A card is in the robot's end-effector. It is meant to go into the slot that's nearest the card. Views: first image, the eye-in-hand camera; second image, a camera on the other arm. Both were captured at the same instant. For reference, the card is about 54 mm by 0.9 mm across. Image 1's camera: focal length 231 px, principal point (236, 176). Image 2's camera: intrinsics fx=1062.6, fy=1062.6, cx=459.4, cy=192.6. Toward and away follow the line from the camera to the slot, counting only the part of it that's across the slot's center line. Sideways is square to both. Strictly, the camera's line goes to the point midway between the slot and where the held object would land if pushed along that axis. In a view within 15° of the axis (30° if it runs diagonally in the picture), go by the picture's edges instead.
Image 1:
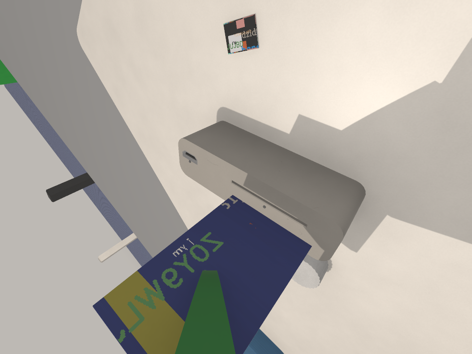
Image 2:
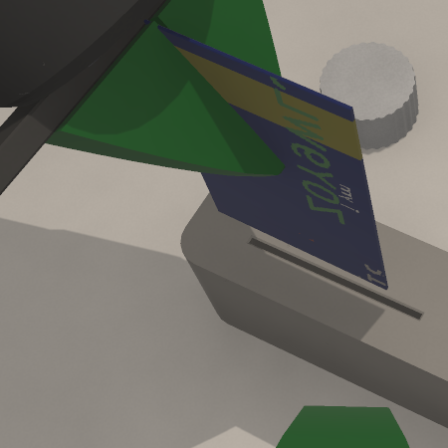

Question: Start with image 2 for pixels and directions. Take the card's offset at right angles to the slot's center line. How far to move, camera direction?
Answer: 6.3 mm toward the camera.

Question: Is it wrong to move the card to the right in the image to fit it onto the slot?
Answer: No
